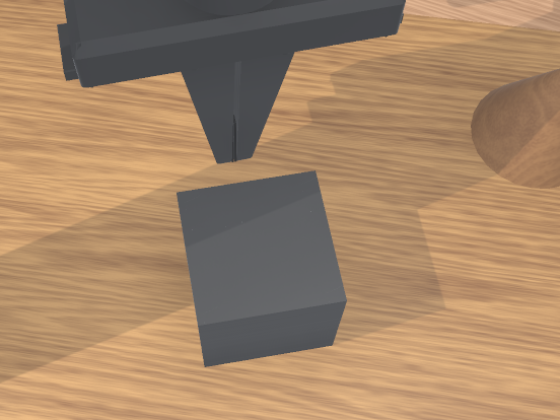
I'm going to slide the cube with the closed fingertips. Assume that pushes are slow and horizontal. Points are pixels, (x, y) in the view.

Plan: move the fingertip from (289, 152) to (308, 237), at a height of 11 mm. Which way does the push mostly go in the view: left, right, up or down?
down

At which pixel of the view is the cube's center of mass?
(257, 272)

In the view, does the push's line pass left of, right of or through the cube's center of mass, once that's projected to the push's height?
Right of it

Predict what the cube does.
It slides, and turns clockwise by about 10° (seen from above).
